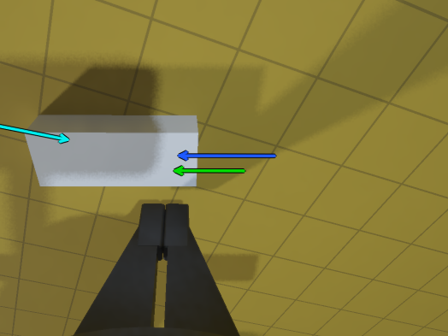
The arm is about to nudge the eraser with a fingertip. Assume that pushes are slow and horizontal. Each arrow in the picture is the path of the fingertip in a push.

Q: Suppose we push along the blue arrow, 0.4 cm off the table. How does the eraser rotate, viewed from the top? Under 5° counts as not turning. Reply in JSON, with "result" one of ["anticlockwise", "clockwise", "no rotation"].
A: {"result": "no rotation"}
